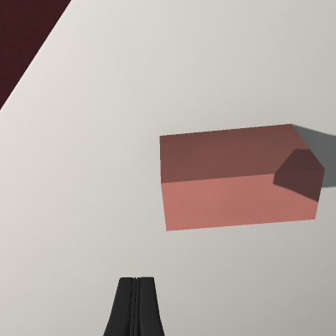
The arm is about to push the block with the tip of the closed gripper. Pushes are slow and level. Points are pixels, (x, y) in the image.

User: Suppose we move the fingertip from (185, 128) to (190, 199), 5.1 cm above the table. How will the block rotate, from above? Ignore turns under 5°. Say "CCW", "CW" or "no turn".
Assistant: CCW
